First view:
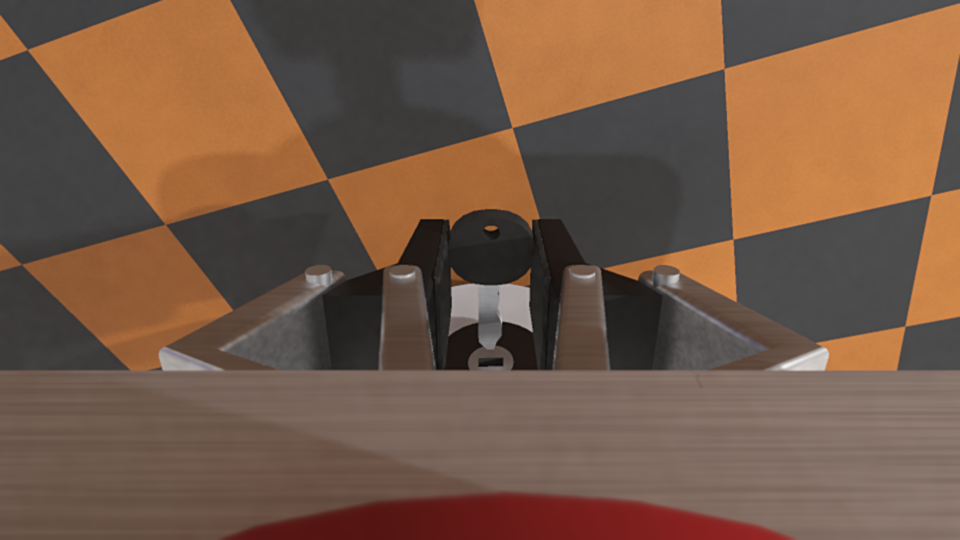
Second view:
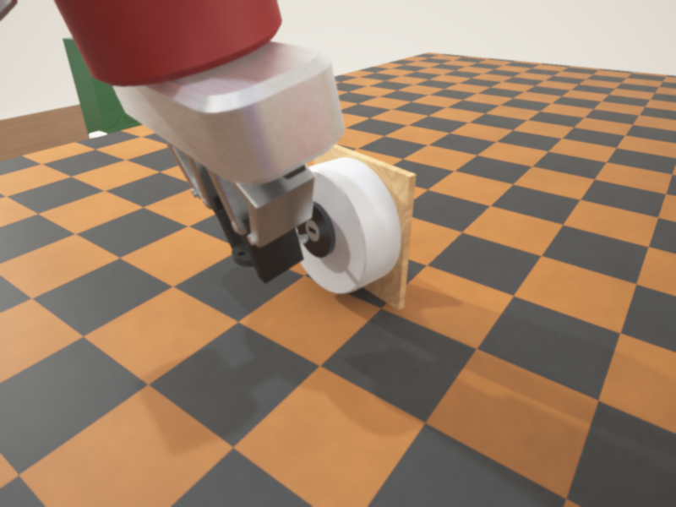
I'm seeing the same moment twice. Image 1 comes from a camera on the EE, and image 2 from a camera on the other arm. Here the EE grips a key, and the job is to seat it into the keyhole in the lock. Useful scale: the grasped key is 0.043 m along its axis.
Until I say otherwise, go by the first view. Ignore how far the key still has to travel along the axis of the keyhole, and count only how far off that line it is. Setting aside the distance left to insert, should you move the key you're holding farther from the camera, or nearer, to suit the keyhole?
Nearer
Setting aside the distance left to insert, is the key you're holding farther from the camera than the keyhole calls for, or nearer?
Farther
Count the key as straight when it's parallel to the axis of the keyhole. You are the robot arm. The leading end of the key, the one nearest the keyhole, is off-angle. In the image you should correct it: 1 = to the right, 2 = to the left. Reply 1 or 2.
1
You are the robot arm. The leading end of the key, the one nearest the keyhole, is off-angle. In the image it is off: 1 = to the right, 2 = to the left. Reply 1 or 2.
2
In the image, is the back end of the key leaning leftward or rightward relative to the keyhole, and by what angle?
Rightward, 3°
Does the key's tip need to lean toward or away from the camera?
It needs to lean toward the camera.
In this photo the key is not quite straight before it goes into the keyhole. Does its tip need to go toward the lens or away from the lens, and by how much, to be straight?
Toward the lens, 2°
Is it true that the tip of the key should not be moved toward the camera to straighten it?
No
